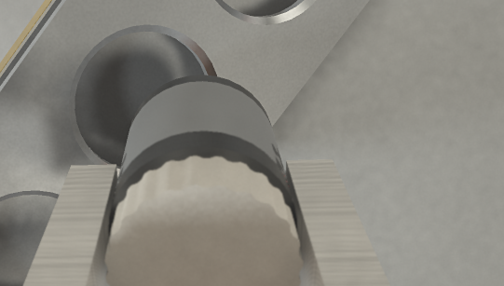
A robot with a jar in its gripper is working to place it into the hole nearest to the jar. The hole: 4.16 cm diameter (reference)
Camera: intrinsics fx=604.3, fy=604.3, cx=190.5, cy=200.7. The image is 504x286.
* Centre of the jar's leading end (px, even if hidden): [200, 142]
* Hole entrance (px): [147, 106]
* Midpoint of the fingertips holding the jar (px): [202, 198]
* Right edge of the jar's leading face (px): [264, 145]
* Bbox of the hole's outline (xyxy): [76, 32, 214, 174]
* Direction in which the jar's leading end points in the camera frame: [0.00, -0.50, 0.87]
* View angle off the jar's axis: 24.1°
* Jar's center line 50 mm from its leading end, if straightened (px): [284, 205]
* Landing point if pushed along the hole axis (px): [185, 130]

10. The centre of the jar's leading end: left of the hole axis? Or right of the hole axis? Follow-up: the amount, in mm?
Right, 11.5 mm

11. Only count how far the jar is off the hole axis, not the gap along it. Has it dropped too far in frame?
Yes

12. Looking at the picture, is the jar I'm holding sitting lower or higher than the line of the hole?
lower

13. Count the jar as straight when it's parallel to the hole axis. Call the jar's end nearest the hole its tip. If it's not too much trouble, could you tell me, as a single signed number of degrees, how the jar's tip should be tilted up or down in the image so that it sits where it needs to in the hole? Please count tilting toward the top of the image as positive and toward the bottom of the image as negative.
-7.9°

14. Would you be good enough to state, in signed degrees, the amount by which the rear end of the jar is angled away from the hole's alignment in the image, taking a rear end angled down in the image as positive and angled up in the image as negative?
+7.9°

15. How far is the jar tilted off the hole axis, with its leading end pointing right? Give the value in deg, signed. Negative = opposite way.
19.7
